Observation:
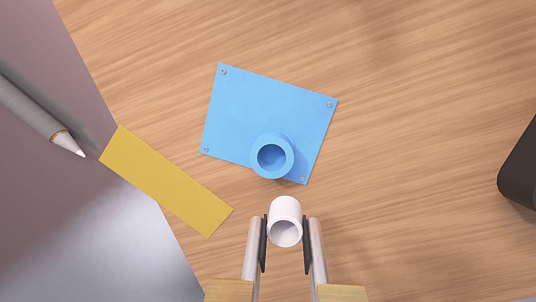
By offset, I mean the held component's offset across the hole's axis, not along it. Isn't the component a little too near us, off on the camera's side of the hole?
No

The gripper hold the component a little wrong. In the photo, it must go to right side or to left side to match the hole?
Left side
